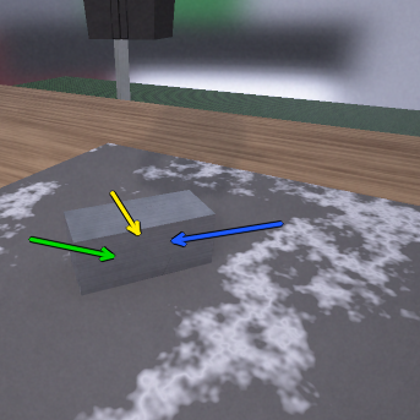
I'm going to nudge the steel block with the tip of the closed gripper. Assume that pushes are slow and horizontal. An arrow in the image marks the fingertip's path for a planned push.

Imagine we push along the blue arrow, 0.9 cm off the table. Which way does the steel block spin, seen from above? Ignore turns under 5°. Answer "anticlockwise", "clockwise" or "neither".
neither
